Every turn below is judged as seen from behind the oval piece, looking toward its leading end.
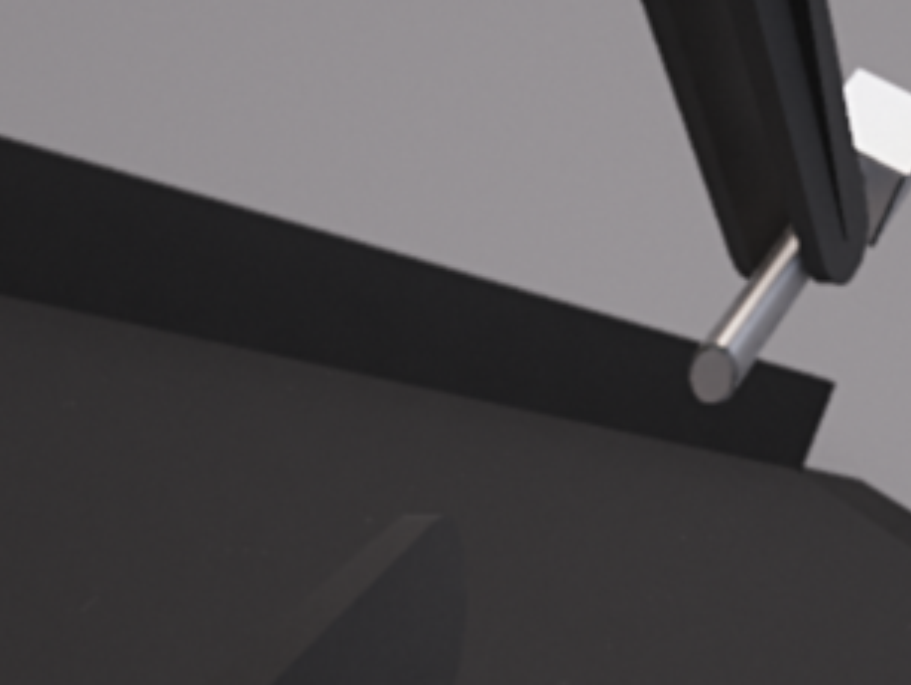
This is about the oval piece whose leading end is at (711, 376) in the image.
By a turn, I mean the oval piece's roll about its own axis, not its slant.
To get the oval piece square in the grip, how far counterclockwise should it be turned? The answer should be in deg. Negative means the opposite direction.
-32
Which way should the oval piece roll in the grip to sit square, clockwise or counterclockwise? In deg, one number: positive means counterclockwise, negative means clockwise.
-32
